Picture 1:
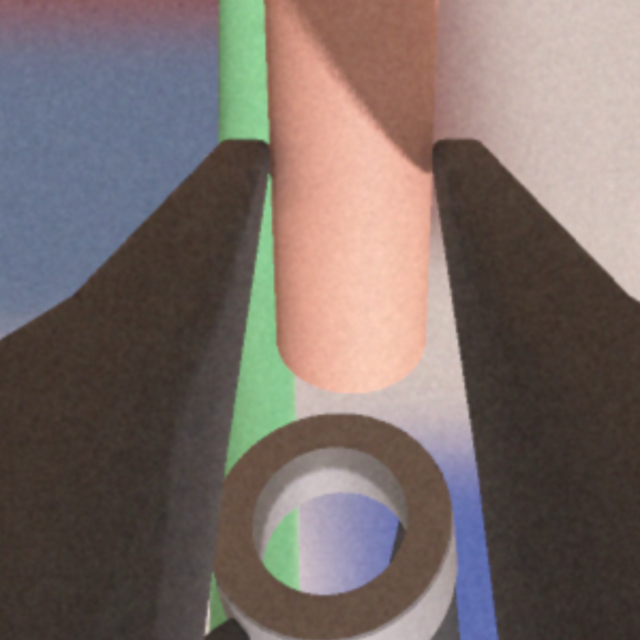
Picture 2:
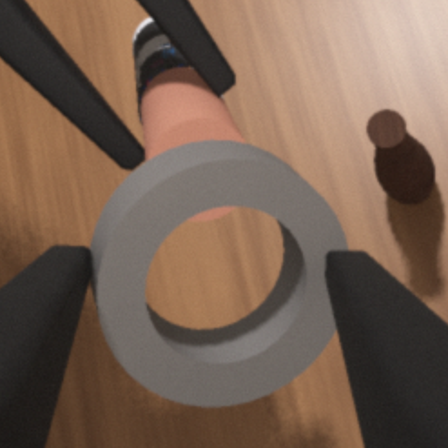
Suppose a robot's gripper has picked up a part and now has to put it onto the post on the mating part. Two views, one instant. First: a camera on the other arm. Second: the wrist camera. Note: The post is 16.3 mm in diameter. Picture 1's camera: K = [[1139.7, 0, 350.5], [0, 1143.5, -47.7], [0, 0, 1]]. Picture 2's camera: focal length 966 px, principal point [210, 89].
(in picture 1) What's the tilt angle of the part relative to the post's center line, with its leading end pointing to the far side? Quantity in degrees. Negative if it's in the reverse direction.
-5
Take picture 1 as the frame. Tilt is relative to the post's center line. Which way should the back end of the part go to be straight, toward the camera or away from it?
Toward the camera, by 5°.
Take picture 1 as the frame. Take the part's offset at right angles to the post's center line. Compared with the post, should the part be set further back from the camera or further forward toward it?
Further forward
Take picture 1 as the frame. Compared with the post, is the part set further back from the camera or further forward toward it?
Further back
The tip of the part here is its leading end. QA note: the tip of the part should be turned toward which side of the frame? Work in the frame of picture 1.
Right
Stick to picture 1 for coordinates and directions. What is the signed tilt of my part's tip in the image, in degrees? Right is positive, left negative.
-6°
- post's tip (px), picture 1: [351, 335]
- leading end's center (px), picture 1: [329, 516]
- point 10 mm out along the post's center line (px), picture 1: [351, 402]
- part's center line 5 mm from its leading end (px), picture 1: [334, 541]
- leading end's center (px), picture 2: [209, 257]
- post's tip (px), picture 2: [200, 170]
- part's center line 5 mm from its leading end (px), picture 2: [219, 272]
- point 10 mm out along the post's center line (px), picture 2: [205, 189]
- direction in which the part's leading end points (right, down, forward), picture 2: [-0.22, -0.19, 0.96]
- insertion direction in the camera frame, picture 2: [-0.09, -0.19, 0.98]
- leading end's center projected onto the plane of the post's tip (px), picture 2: [192, 186]
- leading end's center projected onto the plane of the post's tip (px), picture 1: [327, 327]
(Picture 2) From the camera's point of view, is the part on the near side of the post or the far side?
The far side.
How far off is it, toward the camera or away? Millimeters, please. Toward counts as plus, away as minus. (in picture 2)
-2.1 mm
